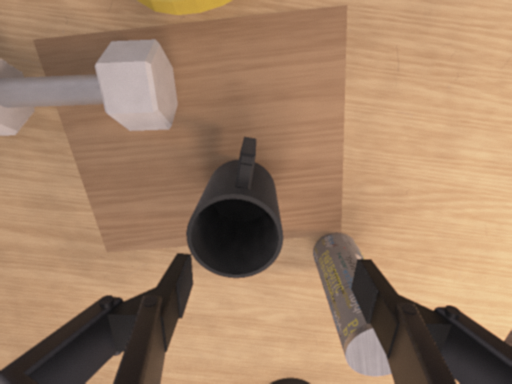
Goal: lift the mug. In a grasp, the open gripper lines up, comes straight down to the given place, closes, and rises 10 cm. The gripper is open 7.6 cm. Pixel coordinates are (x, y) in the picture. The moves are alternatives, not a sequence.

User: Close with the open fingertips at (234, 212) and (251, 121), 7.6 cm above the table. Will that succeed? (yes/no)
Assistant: yes

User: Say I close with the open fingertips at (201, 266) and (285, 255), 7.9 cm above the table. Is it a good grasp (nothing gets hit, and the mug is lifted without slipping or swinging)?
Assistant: No

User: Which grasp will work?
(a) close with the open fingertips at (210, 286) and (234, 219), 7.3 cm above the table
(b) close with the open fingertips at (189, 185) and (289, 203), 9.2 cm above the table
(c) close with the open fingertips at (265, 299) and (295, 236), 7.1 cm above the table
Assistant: (a)

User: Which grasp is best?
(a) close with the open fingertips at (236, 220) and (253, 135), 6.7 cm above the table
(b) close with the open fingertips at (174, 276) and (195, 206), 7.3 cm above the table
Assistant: (a)

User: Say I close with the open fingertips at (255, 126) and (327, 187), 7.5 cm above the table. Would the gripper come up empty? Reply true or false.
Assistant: true

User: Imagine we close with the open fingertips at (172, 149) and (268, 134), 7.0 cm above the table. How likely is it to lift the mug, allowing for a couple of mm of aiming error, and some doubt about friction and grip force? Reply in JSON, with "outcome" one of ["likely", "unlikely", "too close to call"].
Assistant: {"outcome": "too close to call"}

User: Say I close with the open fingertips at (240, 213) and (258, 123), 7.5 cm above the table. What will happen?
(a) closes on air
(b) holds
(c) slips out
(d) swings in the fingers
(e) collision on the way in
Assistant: b

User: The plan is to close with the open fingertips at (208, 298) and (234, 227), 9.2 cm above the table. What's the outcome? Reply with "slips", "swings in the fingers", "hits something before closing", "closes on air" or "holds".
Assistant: holds

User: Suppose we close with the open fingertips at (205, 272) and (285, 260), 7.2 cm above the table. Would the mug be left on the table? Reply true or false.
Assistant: true

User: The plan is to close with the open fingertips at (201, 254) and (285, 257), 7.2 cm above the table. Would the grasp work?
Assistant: No.
